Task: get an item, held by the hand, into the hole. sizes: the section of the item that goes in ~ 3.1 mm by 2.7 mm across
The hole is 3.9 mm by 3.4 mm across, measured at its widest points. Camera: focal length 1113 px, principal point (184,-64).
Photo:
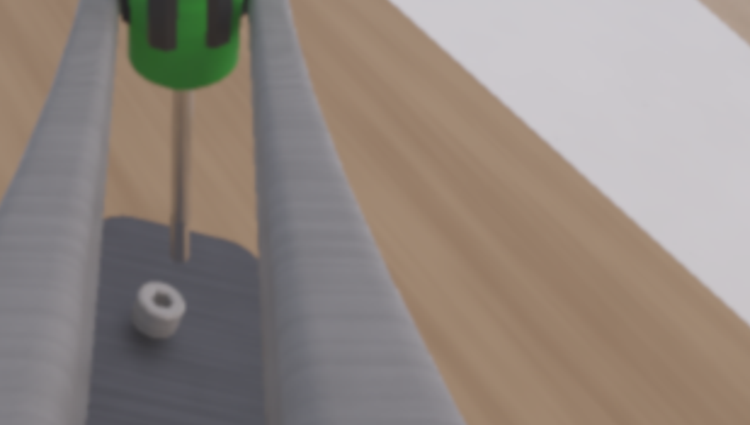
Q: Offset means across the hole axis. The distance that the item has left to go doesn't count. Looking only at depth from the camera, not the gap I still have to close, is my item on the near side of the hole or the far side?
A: It's on the near side.
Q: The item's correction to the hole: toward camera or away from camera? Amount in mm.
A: Away from camera, 2.8 mm.
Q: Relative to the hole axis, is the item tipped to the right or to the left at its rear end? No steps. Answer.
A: left
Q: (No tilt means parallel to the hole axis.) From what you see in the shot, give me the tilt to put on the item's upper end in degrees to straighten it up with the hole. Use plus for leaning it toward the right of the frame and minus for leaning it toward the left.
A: 14°
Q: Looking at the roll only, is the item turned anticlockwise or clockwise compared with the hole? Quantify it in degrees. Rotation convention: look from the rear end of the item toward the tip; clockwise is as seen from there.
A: Unclear from this view: probably between 34° clockwise and 12° anticlockwise. I'd look again from closer, or from another side.
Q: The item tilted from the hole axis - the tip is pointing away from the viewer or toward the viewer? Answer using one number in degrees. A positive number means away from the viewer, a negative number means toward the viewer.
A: 15
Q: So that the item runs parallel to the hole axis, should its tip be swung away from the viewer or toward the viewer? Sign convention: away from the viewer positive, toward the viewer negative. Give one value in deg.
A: -15
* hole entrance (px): (162,298)
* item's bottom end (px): (179,257)
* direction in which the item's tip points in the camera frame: [-0.02, 0.82, 0.57]
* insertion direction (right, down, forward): [-0.32, 0.87, 0.38]
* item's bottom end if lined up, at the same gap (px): (183,247)
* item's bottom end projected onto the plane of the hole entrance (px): (158,309)
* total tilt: 21°
